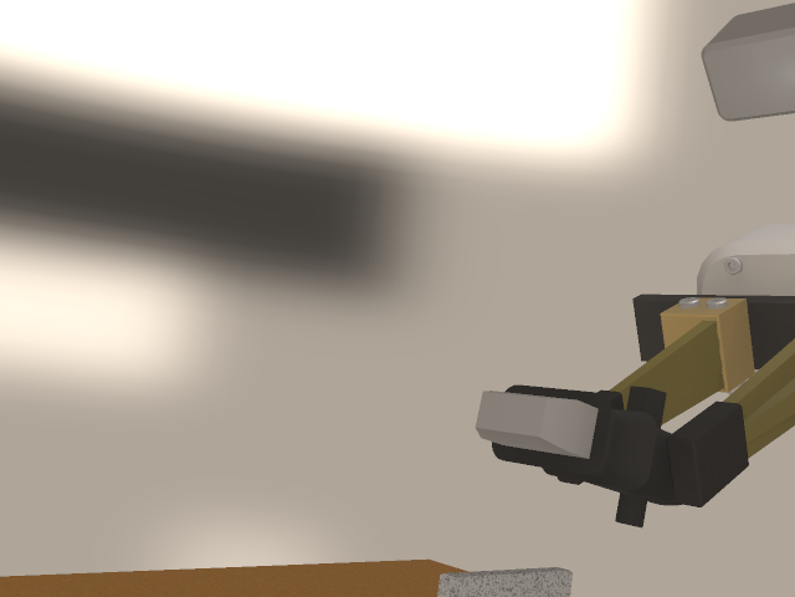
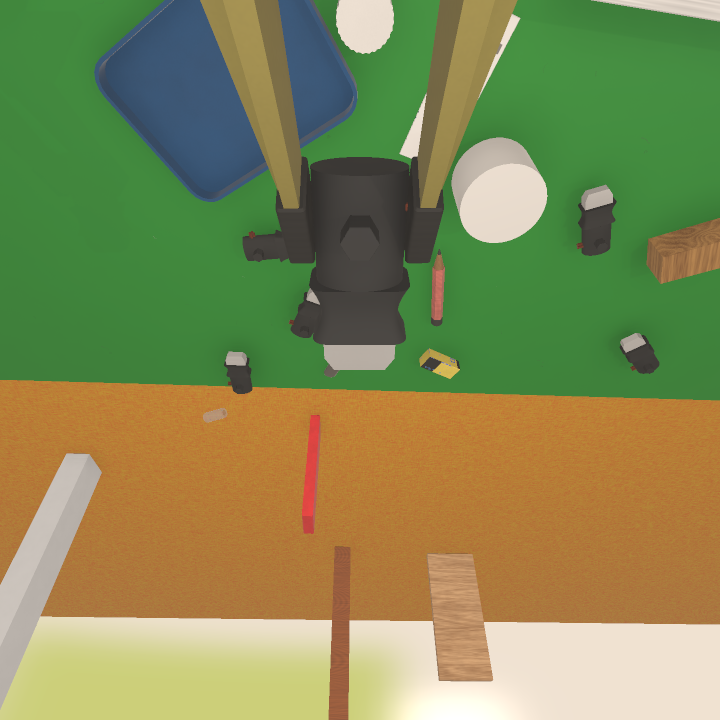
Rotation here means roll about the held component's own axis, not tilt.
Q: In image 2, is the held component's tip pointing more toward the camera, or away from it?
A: away
